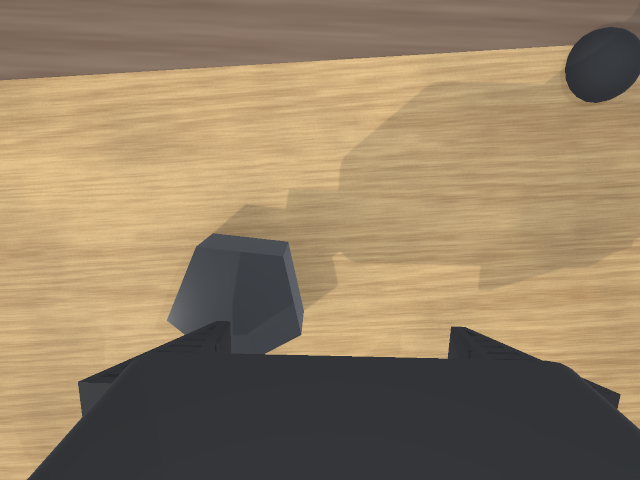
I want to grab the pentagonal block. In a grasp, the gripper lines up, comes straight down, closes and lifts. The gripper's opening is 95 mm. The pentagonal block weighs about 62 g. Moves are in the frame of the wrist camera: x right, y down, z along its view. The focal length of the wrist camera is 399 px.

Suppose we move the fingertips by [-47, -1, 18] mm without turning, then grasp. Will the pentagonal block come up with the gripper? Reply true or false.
true

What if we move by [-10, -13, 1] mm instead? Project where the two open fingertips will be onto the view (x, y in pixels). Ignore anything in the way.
[208, 306] and [424, 311]

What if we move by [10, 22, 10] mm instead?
[256, 378] and [462, 383]

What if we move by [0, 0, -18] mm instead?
[220, 349] and [463, 354]
